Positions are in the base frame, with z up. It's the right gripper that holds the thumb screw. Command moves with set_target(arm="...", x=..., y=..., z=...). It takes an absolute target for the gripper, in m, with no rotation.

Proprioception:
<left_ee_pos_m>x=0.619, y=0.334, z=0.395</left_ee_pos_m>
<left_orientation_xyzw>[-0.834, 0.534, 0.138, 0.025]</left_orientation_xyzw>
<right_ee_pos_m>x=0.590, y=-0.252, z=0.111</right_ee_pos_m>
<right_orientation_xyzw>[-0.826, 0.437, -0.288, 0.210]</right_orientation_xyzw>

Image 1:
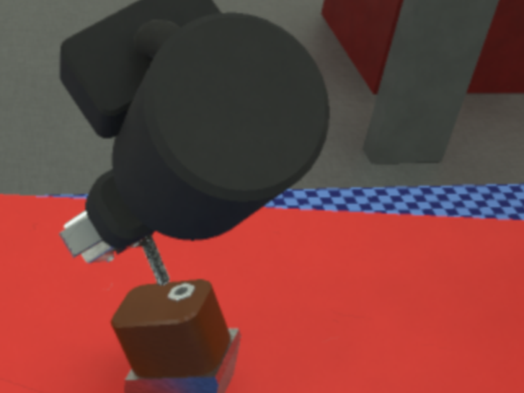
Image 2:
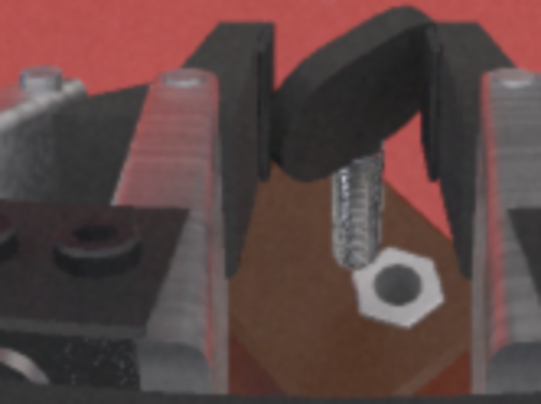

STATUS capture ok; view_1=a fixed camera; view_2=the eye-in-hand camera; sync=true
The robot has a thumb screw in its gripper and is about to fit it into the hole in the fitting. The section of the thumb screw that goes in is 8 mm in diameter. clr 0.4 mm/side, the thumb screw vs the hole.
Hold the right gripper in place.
set_target(arm="right", x=0.590, y=-0.252, z=0.111)
